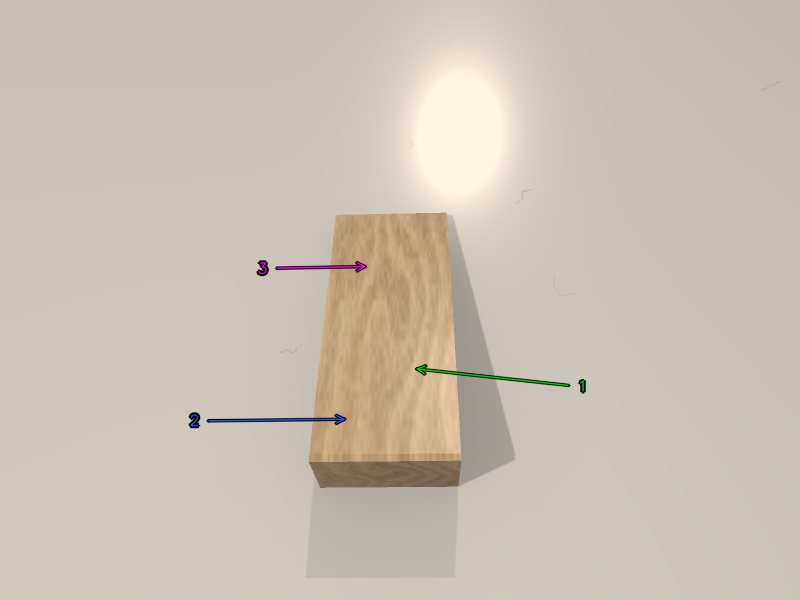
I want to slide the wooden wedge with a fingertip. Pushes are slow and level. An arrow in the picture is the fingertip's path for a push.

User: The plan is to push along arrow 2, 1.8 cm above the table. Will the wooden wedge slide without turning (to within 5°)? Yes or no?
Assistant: No
